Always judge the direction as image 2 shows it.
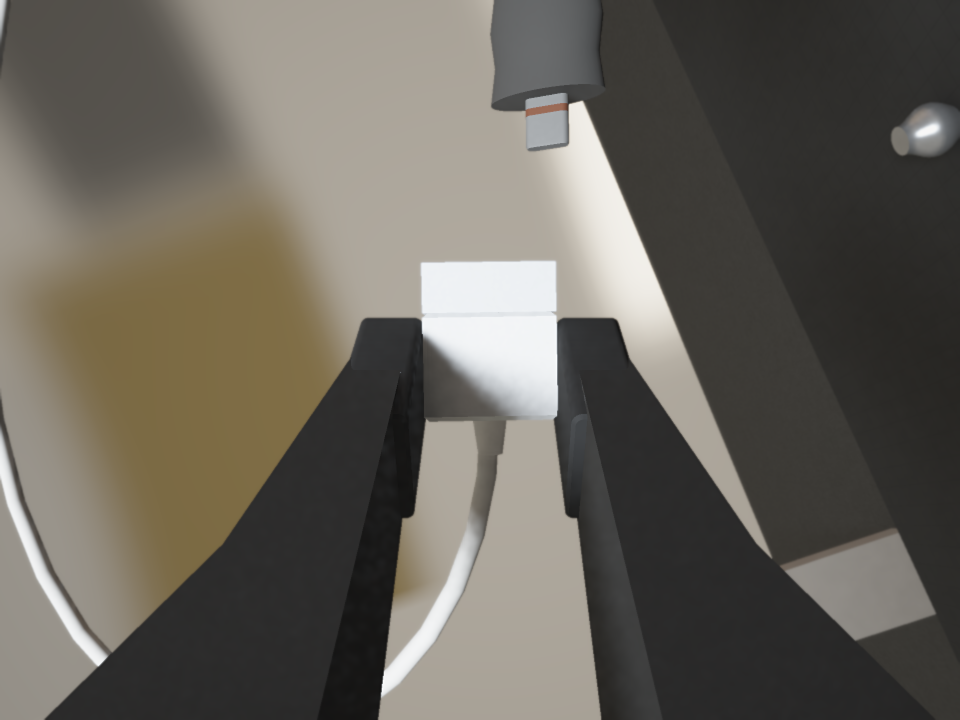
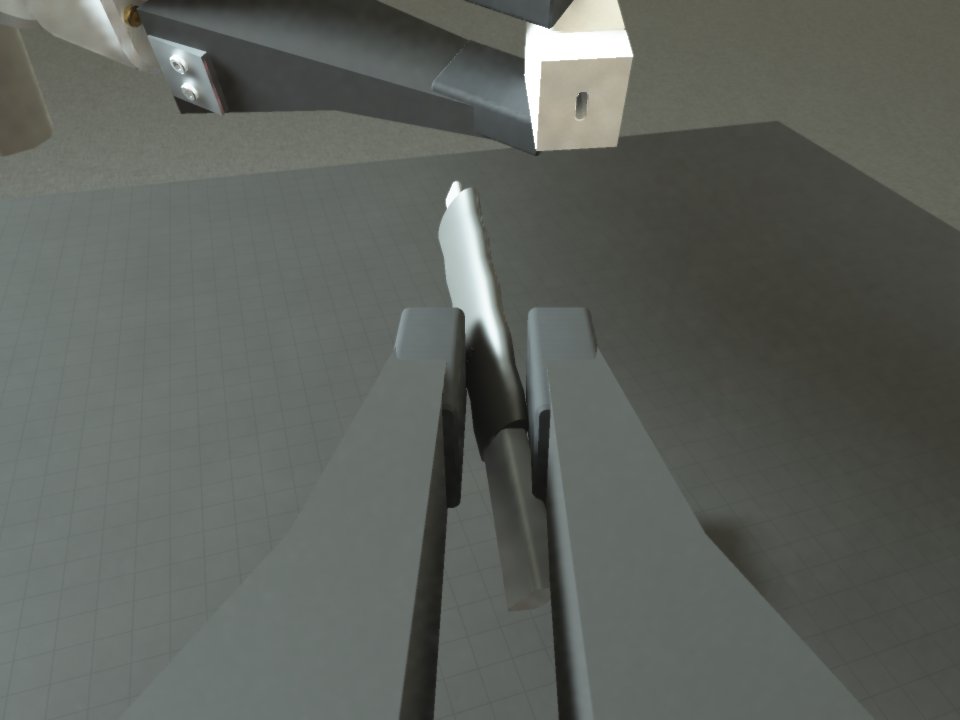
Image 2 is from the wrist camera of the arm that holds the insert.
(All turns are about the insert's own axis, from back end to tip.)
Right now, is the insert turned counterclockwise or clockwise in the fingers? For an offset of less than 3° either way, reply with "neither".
Clockwise
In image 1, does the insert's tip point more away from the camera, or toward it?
Toward
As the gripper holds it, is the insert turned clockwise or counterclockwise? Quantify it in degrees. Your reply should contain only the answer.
Clockwise, 22°
